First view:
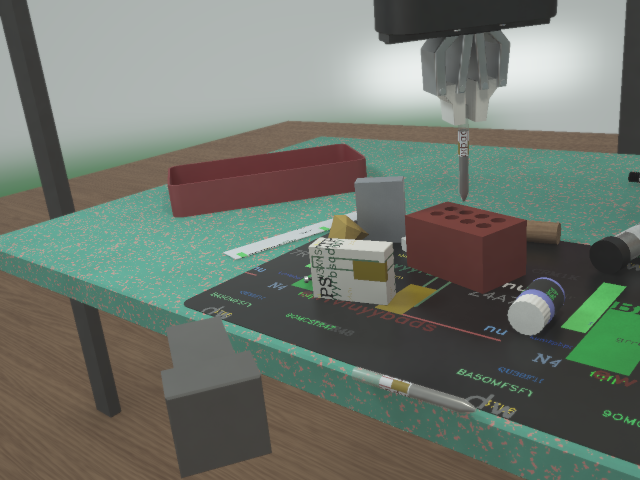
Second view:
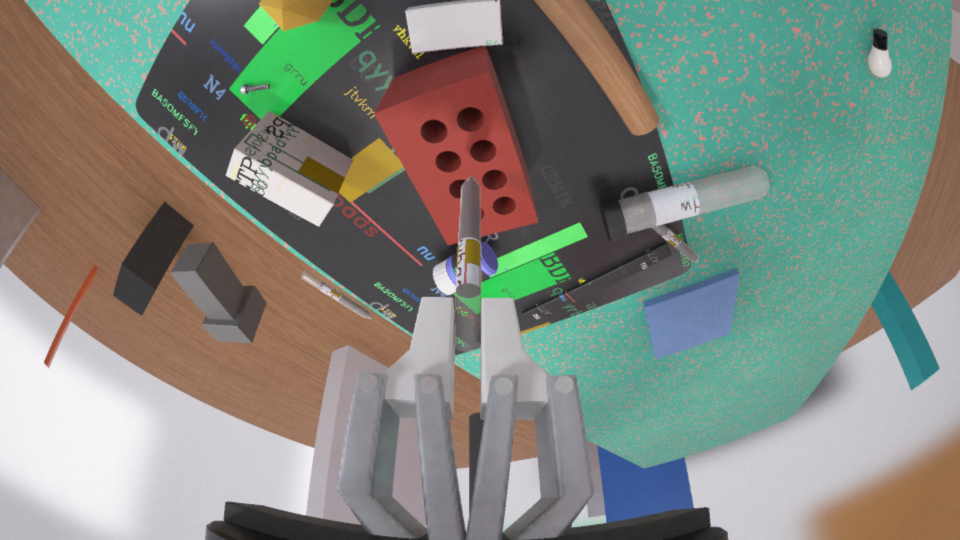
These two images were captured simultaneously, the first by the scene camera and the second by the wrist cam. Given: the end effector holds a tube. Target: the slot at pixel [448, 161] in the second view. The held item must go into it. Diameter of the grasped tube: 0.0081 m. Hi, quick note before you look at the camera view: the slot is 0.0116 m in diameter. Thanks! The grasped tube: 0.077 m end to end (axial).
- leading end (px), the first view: [464, 201]
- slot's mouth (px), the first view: [452, 217]
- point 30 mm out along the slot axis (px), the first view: [451, 181]
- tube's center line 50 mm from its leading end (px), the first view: [463, 140]
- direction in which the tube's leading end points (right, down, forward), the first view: [0.09, 0.92, 0.38]
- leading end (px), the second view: [471, 177]
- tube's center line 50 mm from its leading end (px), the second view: [468, 271]
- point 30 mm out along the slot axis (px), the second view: [444, 203]
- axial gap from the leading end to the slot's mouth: 11.4 mm
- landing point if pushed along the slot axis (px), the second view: [471, 163]
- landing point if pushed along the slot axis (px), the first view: [464, 215]
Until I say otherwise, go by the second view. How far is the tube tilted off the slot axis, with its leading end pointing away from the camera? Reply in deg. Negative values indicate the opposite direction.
-3
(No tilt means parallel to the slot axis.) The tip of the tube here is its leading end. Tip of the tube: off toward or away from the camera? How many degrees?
Toward, 3°
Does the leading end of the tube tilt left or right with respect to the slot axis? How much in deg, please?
right, 1°
